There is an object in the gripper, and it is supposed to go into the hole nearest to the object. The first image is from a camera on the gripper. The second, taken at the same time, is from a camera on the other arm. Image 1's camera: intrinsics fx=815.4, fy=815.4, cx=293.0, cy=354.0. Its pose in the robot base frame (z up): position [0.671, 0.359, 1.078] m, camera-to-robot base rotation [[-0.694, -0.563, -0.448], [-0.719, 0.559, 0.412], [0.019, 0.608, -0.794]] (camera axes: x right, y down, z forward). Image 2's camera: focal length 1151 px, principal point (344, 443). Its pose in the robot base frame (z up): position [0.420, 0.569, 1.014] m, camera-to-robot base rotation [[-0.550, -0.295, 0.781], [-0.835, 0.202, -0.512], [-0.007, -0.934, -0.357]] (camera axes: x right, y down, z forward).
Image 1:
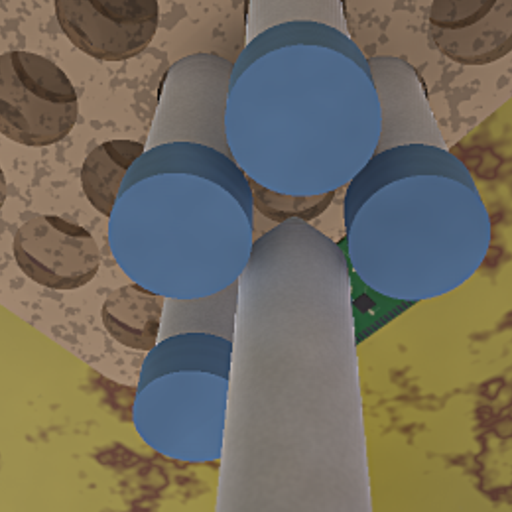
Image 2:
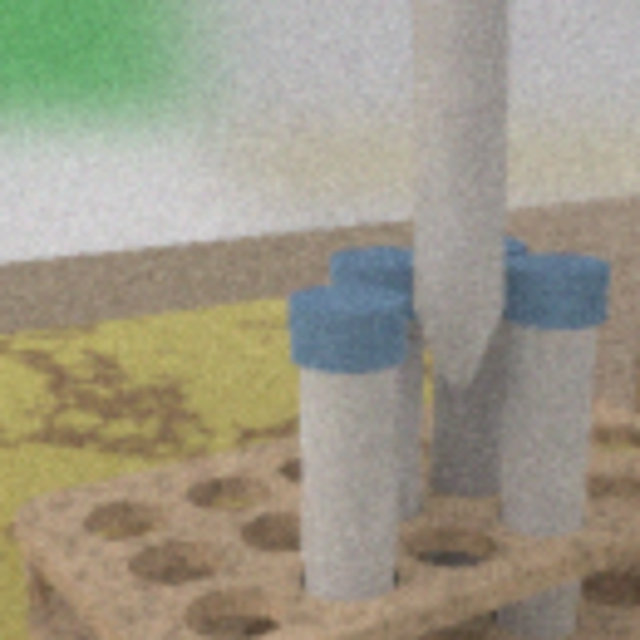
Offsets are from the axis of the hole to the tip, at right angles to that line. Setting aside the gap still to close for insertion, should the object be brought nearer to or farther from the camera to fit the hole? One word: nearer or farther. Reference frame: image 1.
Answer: farther

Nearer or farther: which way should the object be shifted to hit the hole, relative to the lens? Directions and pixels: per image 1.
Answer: Farther

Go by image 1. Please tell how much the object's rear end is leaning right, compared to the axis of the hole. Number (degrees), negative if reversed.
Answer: -1

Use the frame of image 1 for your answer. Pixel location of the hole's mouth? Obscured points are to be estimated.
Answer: (291, 183)

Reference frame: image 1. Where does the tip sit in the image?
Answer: (294, 227)

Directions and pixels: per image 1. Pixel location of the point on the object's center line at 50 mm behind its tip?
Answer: (294, 388)

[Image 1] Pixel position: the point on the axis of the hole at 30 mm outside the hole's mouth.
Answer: (294, 246)

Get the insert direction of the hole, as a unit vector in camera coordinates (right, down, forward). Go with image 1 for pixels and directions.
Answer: [-0.02, -0.61, 0.79]

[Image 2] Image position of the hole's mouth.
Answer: (450, 545)

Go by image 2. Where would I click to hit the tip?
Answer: (458, 383)

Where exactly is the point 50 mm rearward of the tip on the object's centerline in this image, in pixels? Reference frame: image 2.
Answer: (460, 156)

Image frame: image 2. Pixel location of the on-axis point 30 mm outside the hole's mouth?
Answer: (454, 423)

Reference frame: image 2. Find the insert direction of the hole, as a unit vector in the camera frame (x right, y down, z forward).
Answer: [0.01, 0.93, 0.36]

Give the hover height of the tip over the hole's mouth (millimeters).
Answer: 36.7 mm

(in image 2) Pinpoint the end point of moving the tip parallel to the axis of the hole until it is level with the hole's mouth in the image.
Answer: (453, 531)

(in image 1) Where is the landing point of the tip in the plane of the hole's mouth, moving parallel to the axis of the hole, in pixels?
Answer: (291, 152)
